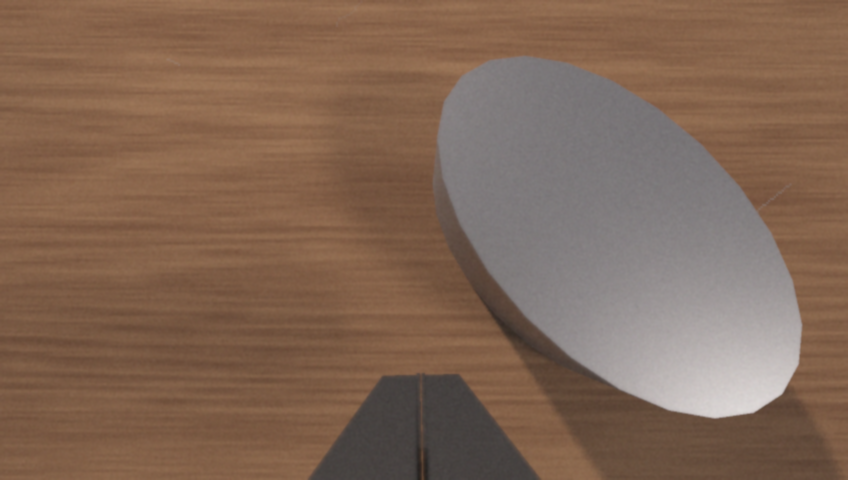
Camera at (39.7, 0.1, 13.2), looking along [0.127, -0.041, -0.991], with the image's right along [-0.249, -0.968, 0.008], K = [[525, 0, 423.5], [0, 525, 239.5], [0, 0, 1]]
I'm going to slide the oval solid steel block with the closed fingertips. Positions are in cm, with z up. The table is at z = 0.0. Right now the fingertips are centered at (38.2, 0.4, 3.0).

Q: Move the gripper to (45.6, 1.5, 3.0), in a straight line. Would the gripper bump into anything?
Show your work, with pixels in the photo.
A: Path of the gripper's tip: (421, 391) to (282, 45)
Height above the table: 3.0 cm to 3.0 cm
Nothing is in the way.
Answer: No.

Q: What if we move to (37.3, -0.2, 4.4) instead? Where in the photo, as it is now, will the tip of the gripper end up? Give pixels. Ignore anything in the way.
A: (475, 449)
